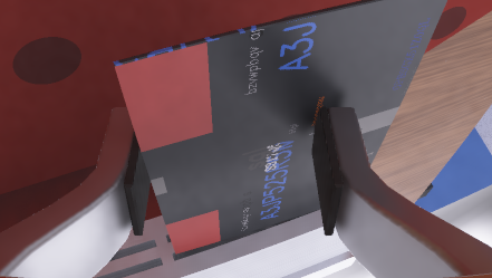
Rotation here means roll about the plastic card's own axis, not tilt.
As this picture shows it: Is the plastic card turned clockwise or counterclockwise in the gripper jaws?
counterclockwise
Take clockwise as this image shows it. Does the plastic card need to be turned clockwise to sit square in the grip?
yes
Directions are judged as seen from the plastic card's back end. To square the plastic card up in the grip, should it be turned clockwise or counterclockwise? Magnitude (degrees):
18° clockwise
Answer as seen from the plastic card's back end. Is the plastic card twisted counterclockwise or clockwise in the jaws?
counterclockwise
